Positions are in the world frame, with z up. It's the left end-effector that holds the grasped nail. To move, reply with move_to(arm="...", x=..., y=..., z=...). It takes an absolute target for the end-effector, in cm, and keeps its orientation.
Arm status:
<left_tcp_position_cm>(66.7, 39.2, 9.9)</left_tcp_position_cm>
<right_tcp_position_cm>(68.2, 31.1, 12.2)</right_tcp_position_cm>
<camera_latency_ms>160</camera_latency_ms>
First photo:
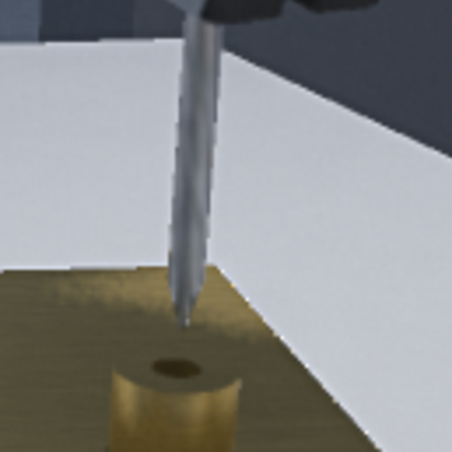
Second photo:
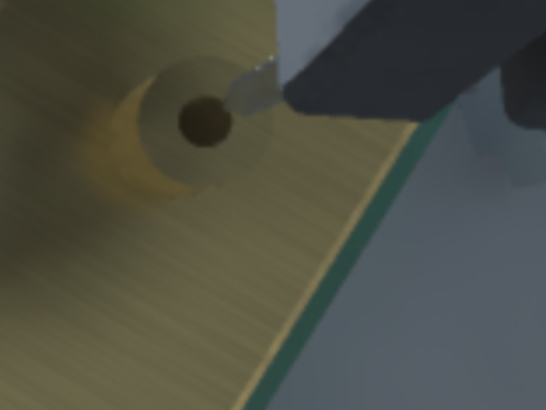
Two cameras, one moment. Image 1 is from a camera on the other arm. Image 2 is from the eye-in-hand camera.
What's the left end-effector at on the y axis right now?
39.2
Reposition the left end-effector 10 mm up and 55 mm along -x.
move_to(arm="left", x=61.2, y=39.2, z=10.9)
